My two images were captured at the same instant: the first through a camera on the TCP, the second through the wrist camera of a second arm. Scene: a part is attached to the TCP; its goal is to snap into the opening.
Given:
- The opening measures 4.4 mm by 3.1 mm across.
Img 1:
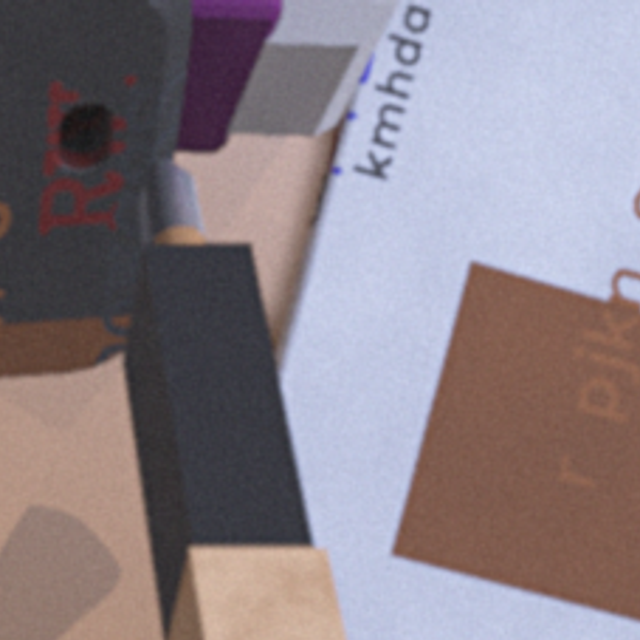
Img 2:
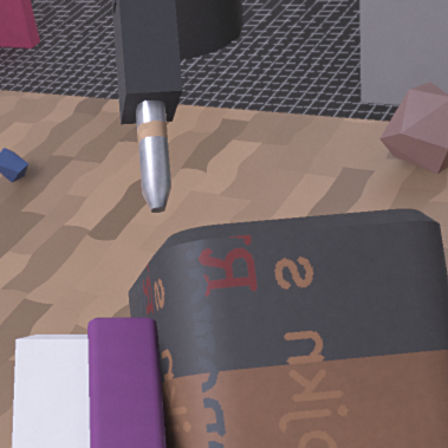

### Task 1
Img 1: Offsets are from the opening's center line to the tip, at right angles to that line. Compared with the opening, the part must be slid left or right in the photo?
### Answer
Left

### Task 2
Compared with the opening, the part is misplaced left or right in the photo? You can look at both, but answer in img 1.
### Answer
Right

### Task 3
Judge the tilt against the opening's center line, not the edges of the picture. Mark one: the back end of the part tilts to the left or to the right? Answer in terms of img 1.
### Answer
left

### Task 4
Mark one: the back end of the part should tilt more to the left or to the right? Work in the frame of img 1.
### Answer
right
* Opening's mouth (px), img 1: [85, 137]
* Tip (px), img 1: [162, 174]
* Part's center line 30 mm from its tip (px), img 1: [233, 577]
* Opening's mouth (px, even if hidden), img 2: [198, 247]
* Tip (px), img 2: [158, 209]
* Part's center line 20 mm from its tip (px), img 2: [143, 22]
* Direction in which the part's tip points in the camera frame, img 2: [0.06, 0.99, -0.14]
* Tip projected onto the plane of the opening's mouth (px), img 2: [162, 249]
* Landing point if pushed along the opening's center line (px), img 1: [151, 129]

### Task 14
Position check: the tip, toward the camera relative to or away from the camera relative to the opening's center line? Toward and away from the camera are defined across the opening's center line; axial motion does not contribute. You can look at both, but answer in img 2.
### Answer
Toward
